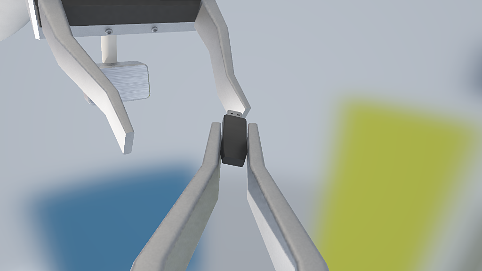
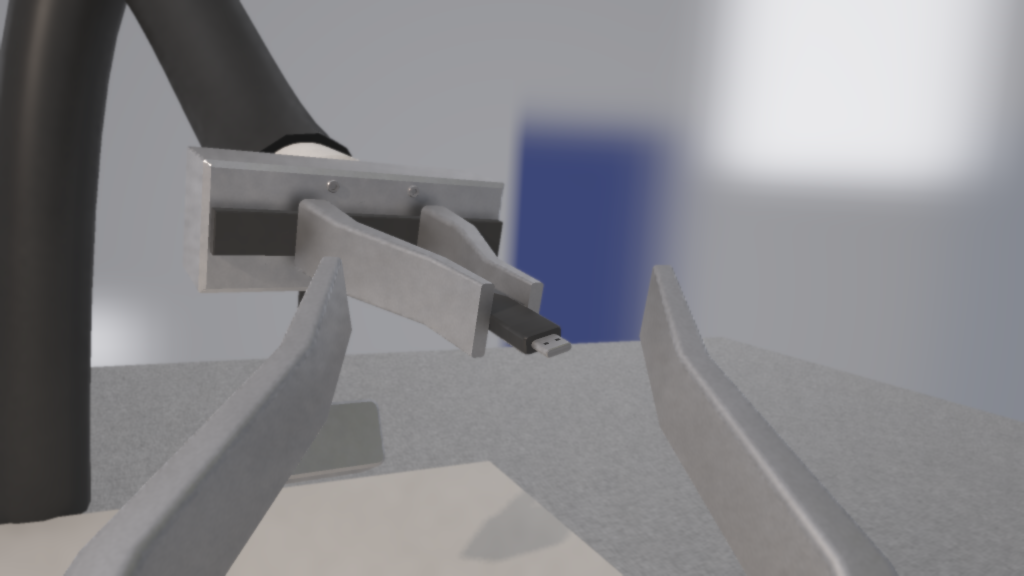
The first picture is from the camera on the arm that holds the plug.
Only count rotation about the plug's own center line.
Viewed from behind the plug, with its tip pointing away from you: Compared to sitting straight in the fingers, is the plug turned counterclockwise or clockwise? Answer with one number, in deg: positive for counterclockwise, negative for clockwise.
-13

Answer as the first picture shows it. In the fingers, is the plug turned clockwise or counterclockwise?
Clockwise

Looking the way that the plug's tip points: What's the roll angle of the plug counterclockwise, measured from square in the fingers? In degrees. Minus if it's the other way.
-13

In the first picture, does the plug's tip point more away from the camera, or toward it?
Away

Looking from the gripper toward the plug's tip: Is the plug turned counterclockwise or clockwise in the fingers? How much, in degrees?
Clockwise, 13°
